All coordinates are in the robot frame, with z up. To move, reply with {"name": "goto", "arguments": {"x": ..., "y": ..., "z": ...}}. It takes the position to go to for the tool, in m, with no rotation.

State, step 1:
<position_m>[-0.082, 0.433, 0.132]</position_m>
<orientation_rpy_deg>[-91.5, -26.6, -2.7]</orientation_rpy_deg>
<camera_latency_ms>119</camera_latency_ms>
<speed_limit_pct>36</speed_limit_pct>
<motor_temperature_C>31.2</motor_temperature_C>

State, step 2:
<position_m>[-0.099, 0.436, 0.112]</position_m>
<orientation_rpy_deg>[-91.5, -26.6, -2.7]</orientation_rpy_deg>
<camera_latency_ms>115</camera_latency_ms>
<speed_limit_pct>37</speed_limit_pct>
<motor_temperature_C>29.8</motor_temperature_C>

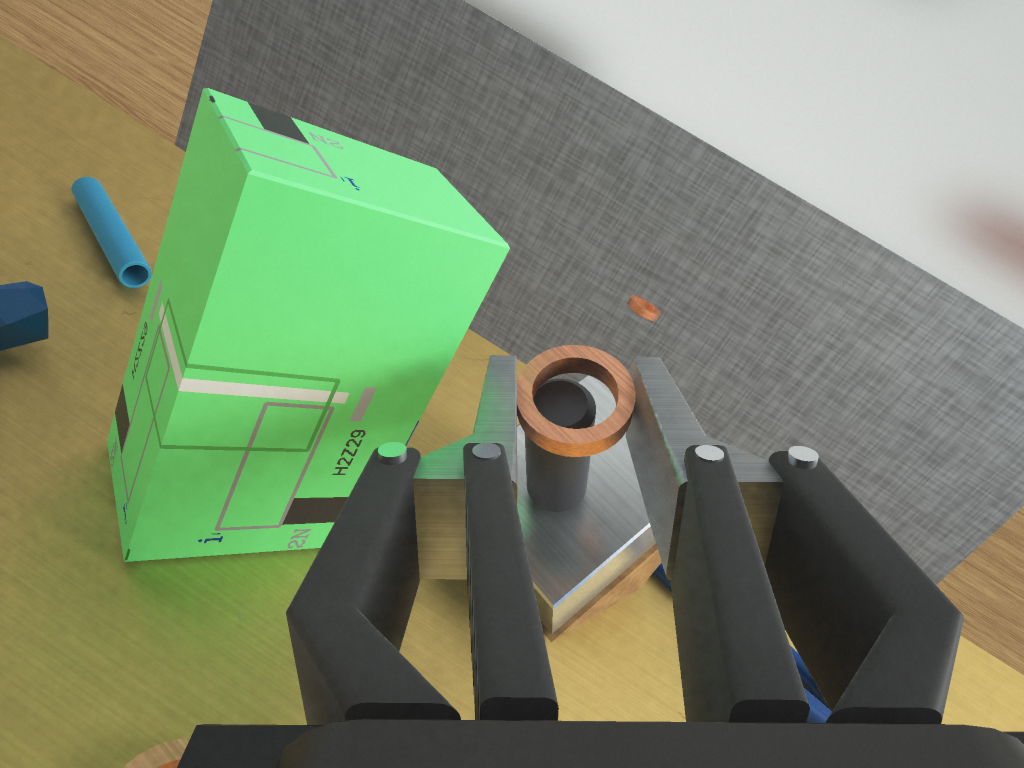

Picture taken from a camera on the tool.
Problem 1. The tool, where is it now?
[-0.099, 0.436, 0.112]
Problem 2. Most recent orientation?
[-91.5, -26.6, -2.7]
